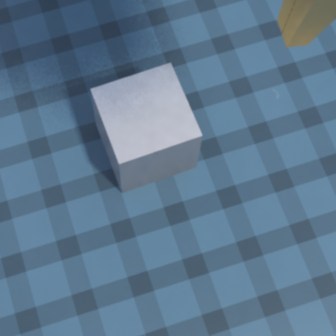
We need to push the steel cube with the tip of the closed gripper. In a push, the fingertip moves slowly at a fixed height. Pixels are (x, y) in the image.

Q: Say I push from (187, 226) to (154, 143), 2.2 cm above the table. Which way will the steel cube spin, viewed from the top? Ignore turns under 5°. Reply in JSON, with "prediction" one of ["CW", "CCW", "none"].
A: {"prediction": "none"}
